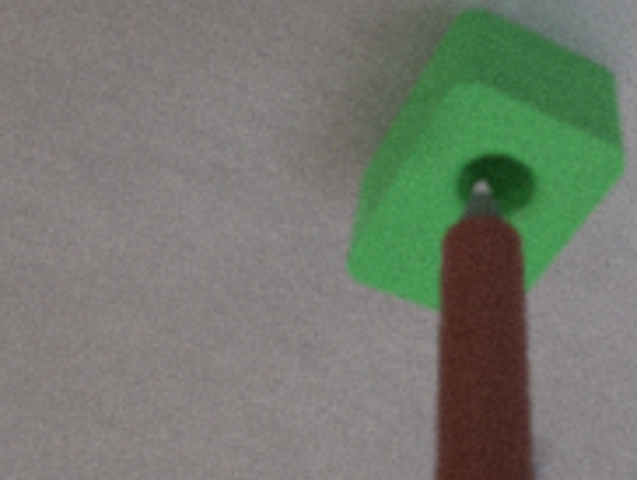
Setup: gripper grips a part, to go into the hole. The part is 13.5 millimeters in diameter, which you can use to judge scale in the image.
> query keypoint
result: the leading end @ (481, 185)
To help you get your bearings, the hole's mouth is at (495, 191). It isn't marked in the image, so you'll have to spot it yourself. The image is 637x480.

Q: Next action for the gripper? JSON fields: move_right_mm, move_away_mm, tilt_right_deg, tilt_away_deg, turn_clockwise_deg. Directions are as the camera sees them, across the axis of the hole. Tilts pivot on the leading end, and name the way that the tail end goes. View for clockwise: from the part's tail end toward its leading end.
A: {"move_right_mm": 2.5, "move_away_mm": 11.3, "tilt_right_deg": -2, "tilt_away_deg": 0, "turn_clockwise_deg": 0}
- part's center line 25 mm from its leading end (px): (482, 280)
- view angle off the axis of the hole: 38 deg
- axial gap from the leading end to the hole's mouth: 13.0 mm
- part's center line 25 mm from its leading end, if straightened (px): (476, 280)
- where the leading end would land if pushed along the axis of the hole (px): (483, 143)
